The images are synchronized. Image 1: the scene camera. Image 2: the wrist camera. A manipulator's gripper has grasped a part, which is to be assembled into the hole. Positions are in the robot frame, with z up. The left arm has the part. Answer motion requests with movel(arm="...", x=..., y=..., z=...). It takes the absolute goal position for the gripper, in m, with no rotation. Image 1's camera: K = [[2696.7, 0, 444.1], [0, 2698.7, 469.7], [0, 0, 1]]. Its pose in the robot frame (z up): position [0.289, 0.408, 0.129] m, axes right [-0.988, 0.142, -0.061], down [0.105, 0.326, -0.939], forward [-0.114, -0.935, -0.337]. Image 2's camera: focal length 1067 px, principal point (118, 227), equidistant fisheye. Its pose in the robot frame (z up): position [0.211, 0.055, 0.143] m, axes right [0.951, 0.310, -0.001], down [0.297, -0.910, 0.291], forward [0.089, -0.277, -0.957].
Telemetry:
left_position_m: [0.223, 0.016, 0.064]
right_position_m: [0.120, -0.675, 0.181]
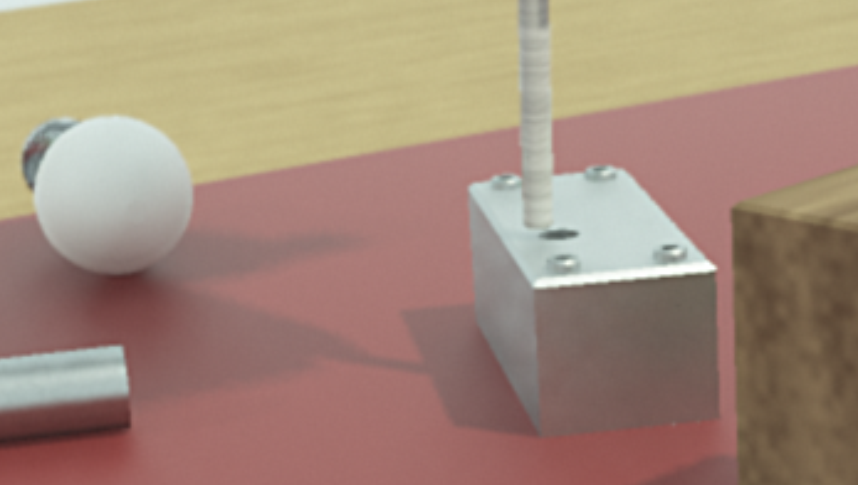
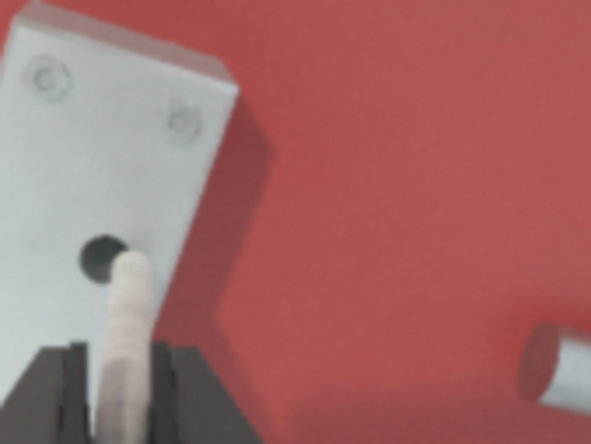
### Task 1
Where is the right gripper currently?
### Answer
[0.120, -0.675, 0.181]
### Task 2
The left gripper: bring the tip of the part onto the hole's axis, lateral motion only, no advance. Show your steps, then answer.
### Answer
Now at [0.223, 0.016, 0.064]
Move by [-0.003, -0.001, 0.000]
x: 0.223 - 0.003 = 0.220
y: 0.016 - 0.001 = 0.015
z: 0.064 + 0.000 = 0.064
Answer: movel(arm="left", x=0.220, y=0.015, z=0.064)
